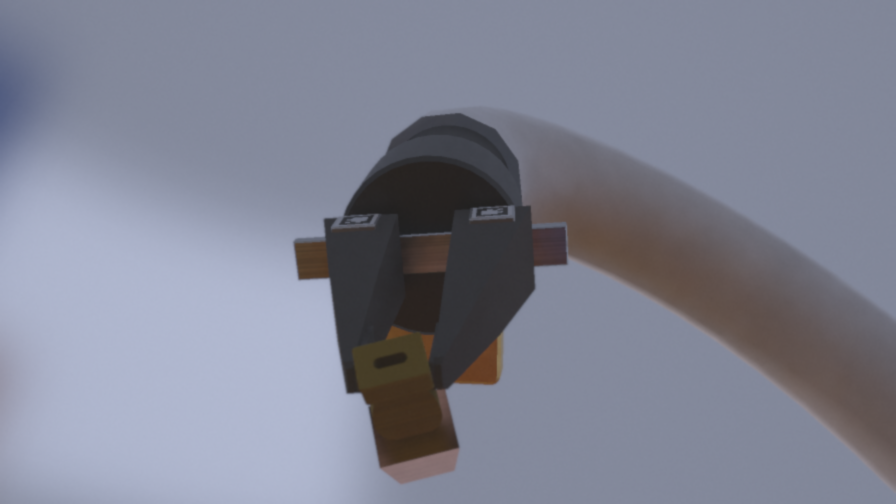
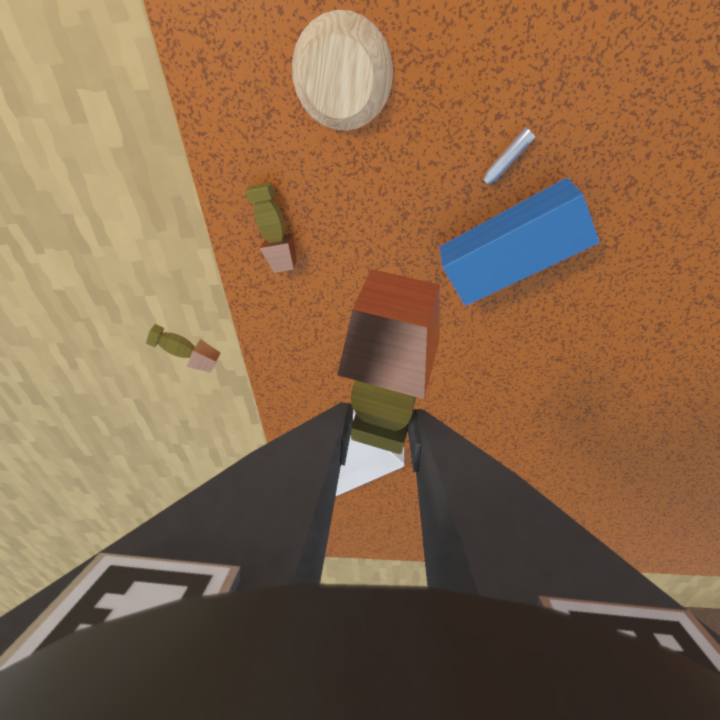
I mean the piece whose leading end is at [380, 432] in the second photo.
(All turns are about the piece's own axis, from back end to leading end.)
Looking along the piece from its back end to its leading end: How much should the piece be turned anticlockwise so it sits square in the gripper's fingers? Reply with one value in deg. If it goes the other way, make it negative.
12.6
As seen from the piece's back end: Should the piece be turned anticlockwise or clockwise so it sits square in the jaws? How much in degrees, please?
12.6 deg anticlockwise
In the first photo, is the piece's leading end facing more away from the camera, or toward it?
toward
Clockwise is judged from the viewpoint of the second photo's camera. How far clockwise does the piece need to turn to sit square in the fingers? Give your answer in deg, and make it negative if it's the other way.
-12.6
